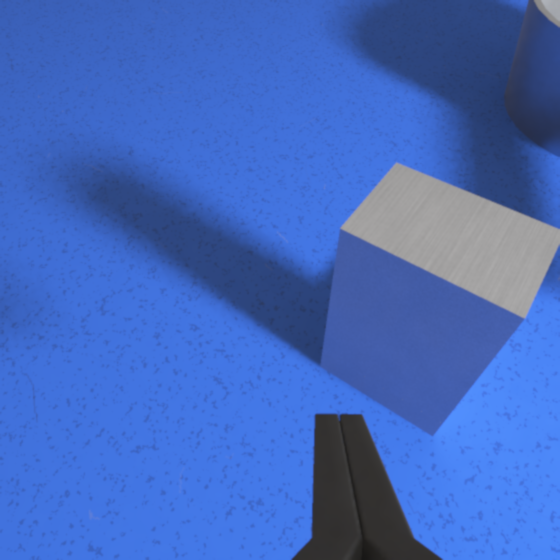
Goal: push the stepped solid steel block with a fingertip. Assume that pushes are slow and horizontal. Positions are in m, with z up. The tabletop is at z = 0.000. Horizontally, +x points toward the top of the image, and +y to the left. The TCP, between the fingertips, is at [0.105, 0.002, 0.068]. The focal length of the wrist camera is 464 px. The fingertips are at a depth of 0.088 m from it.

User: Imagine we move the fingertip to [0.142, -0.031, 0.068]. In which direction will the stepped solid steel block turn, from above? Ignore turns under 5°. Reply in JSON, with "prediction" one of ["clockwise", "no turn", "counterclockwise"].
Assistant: {"prediction": "counterclockwise"}

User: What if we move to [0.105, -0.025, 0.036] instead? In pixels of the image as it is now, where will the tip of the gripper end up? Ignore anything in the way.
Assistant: [434, 482]

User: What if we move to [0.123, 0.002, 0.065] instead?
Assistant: [330, 361]

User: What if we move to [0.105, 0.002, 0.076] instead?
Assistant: [342, 425]

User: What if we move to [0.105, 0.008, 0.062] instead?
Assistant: [301, 450]

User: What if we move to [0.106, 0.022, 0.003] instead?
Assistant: [251, 506]
